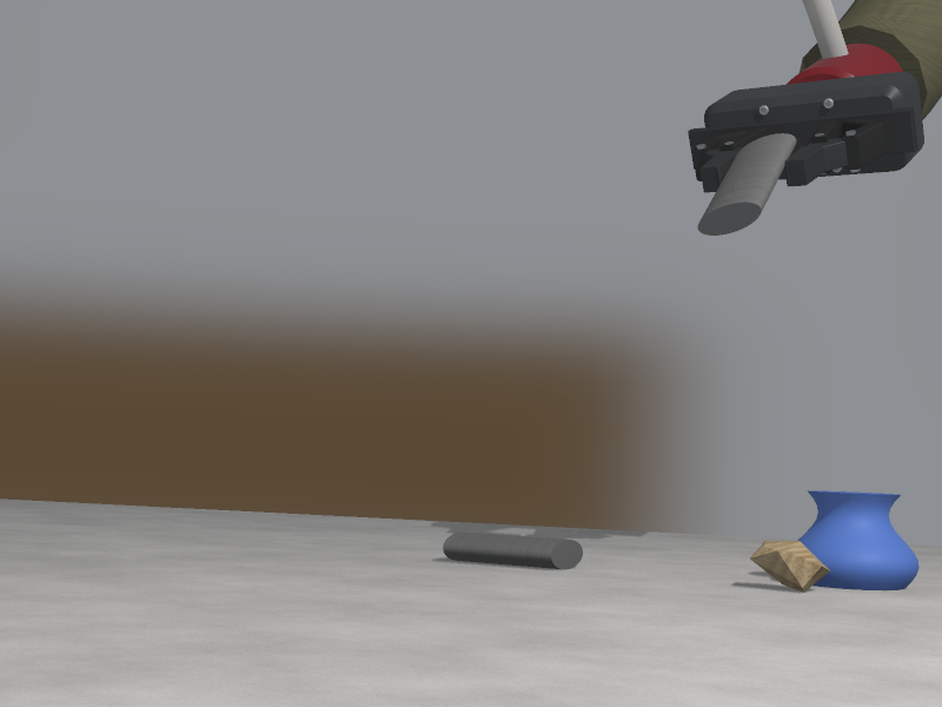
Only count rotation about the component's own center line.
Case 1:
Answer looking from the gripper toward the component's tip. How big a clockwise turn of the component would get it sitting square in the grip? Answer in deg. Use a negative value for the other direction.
-18

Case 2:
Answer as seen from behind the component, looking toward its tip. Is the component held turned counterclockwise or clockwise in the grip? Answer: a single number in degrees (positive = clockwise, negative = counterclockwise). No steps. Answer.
+18

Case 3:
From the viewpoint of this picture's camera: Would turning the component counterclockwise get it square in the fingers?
No

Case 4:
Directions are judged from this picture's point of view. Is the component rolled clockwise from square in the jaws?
No
